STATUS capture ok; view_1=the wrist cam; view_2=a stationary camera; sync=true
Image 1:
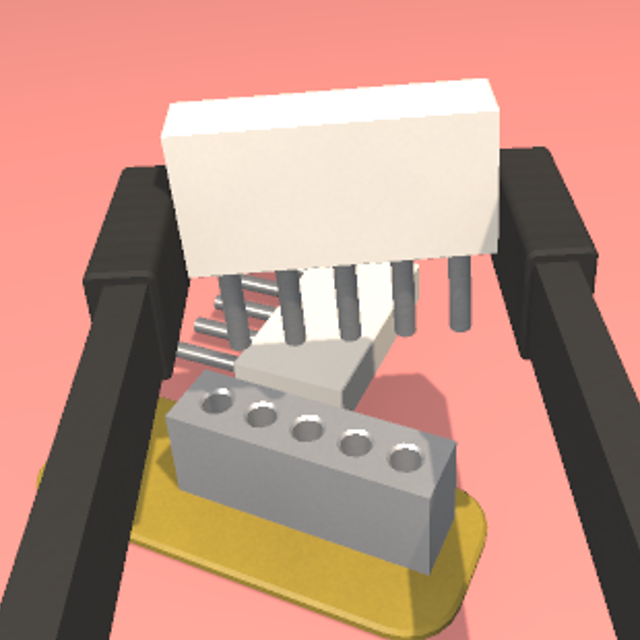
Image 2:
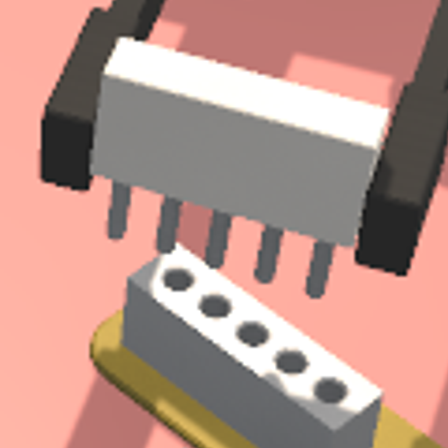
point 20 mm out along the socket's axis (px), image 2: [265, 248]
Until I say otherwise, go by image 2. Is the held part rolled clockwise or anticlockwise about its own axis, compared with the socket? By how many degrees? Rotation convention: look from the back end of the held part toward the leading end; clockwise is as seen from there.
anticlockwise, 26°
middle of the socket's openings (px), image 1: [307, 428]
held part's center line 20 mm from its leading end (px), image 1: [340, 219]
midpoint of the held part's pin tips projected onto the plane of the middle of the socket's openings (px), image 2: [205, 329]
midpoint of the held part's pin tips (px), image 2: [214, 261]
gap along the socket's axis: 16.0 mm
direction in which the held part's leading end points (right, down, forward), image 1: [0.06, 0.85, 0.53]
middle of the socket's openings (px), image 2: [252, 333]
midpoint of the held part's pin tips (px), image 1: [350, 334]
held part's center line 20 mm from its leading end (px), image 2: [230, 171]
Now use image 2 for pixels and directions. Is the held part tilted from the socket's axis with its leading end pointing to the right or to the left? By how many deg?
left, 2°
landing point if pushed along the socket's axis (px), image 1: [354, 416]
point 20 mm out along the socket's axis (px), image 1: [298, 324]
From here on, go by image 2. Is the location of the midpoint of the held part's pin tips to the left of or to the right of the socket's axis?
left
